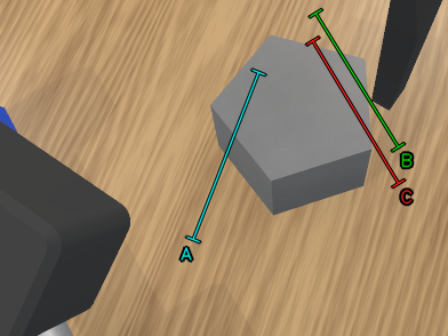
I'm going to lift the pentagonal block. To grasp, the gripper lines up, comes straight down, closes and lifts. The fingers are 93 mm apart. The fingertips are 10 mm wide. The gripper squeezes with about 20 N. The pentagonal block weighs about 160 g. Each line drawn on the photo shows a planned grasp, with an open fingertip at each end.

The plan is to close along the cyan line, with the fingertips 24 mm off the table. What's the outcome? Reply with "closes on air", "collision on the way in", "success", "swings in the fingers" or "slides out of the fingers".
collision on the way in
